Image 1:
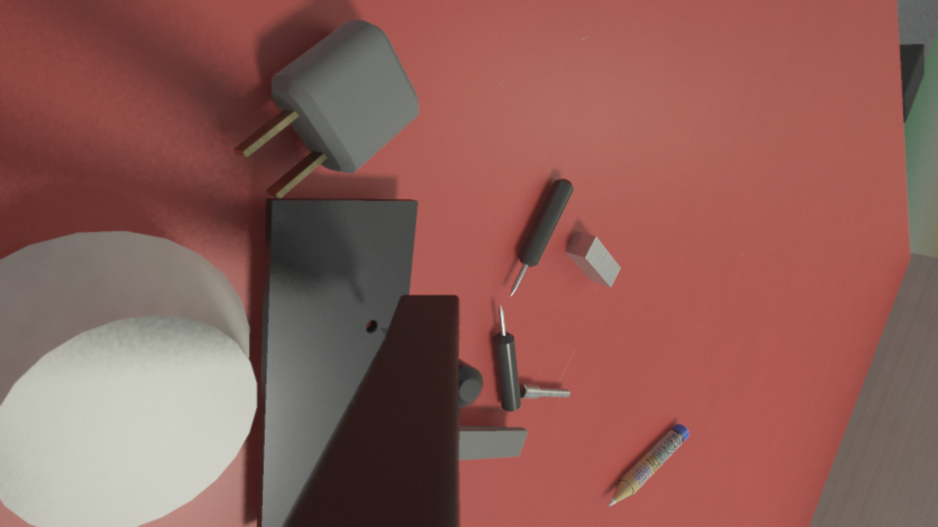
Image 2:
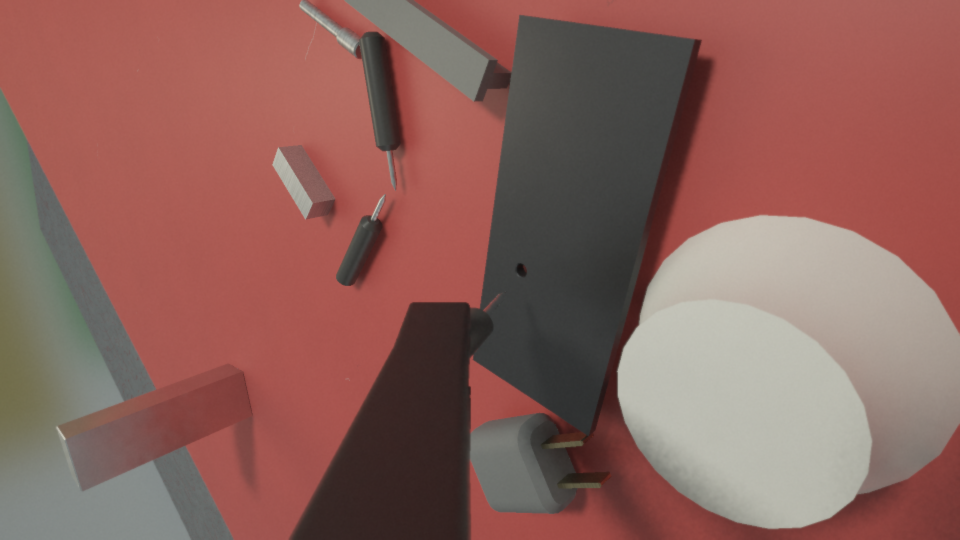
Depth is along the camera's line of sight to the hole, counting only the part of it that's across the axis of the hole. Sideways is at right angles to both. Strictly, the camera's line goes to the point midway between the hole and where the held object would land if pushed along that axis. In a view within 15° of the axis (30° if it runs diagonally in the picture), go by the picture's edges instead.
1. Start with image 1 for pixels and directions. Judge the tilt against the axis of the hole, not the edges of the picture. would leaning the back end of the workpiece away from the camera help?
yes
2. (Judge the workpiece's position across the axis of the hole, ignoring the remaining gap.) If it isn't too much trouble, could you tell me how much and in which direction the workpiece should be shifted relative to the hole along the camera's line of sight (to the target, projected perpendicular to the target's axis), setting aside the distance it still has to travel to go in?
3.8 mm away from the camera
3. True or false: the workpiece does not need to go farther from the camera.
False
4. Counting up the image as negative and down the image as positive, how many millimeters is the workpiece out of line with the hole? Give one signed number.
-1.0 mm
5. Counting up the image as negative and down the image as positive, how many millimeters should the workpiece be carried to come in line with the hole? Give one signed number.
+1.0 mm
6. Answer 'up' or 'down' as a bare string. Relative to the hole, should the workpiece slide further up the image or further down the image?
down
